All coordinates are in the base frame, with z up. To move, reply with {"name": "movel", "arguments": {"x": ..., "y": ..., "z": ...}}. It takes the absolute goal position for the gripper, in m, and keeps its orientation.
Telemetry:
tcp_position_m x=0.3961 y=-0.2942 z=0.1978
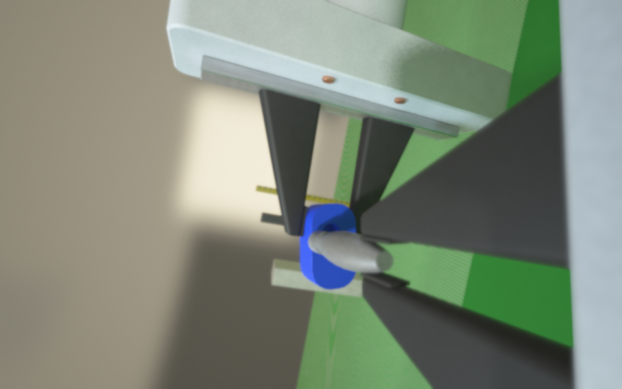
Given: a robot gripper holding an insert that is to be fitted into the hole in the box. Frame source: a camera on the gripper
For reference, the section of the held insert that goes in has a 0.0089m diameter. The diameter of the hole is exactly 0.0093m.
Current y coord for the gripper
-0.2942

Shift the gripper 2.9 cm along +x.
{"name": "movel", "arguments": {"x": 0.4251, "y": -0.2942, "z": 0.1978}}
